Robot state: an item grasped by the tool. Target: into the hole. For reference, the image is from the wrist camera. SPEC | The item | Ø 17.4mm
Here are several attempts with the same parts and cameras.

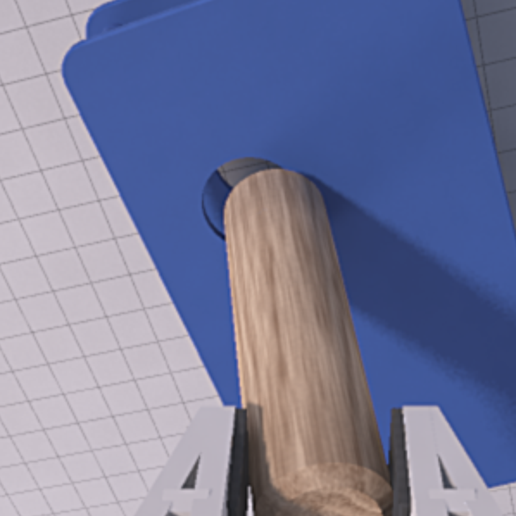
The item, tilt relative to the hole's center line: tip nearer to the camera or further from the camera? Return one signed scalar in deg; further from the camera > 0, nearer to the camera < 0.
-2
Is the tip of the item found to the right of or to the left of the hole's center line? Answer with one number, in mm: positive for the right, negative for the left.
4
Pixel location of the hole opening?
(252, 205)

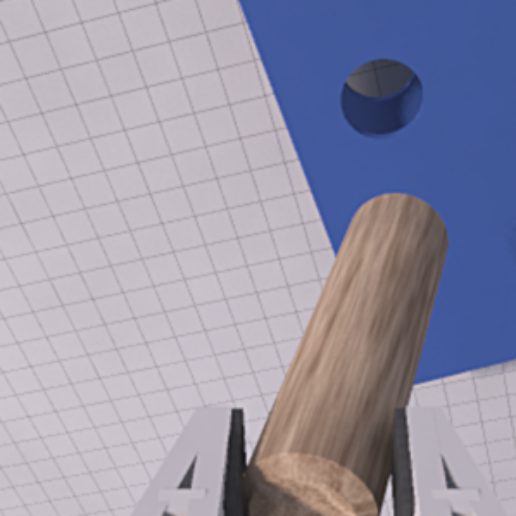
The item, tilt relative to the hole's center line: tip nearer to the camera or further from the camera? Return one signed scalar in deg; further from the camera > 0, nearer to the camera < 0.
5
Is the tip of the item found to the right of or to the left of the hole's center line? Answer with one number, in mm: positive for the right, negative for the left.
1
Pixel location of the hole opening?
(382, 99)

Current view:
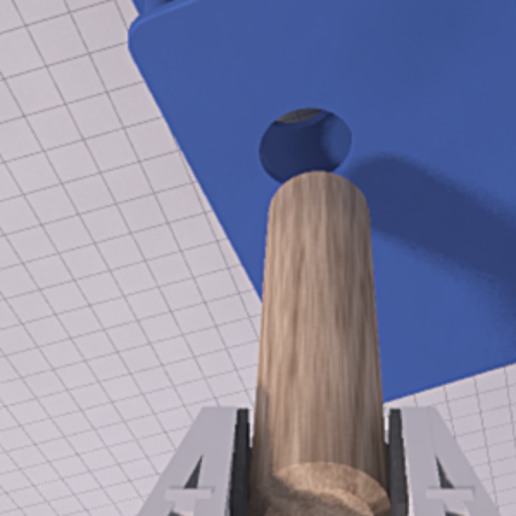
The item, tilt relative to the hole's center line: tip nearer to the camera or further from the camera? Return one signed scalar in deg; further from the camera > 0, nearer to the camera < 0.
11
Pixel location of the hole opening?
(306, 149)

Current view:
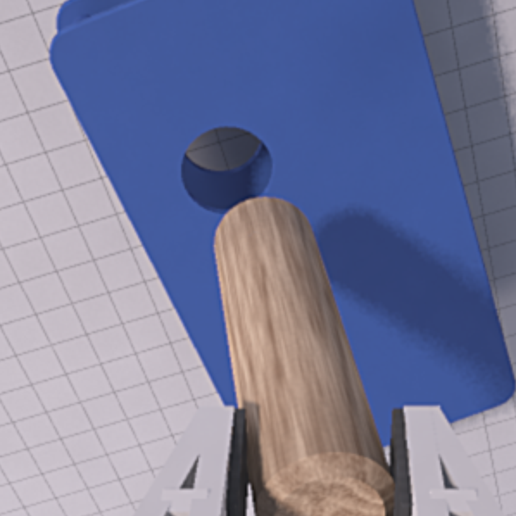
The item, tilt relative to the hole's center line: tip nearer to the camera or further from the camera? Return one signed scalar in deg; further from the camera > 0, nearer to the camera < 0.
0
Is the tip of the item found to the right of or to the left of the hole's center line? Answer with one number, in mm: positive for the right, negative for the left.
4
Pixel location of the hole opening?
(227, 171)

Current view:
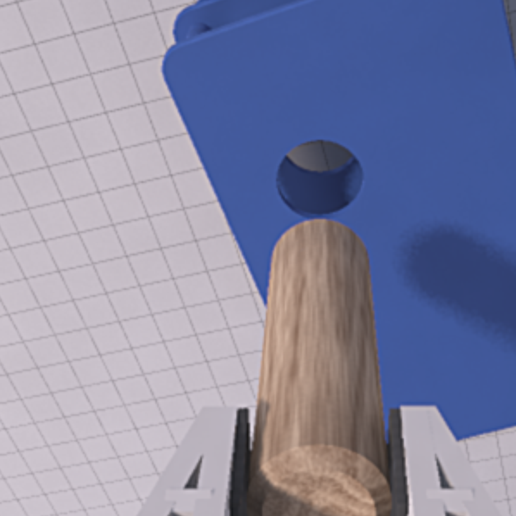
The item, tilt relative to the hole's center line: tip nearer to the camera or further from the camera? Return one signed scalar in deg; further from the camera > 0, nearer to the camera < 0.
8
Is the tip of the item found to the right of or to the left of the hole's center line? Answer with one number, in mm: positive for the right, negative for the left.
0
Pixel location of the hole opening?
(320, 180)

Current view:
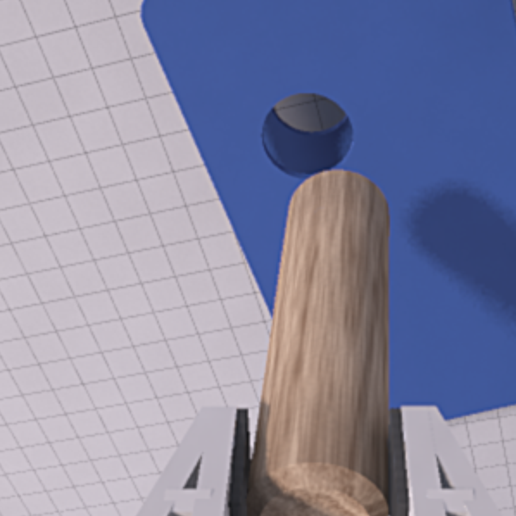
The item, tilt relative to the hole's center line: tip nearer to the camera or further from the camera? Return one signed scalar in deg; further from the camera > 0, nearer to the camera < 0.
-1
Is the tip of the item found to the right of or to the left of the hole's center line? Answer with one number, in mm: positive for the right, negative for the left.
7
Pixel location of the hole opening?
(307, 137)

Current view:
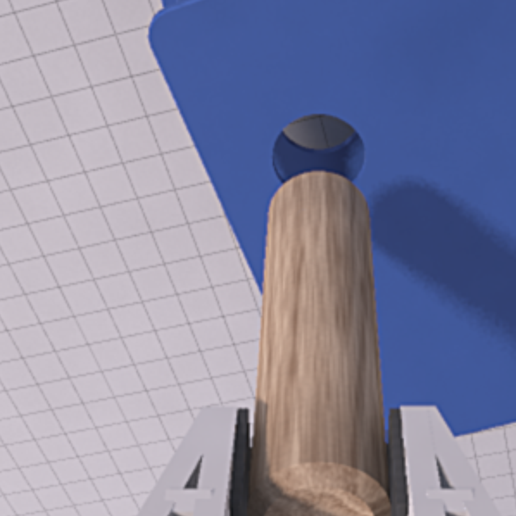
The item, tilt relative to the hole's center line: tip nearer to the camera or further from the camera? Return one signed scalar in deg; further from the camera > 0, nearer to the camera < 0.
0
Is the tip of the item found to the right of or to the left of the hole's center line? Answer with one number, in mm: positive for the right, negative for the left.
0
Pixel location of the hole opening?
(319, 158)

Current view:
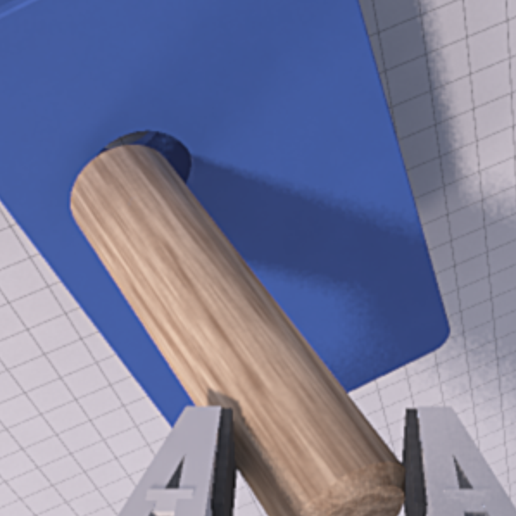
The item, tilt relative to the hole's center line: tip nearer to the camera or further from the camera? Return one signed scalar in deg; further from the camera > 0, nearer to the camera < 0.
-2
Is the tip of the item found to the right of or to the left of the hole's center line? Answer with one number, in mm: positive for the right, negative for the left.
-4
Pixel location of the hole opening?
(142, 177)
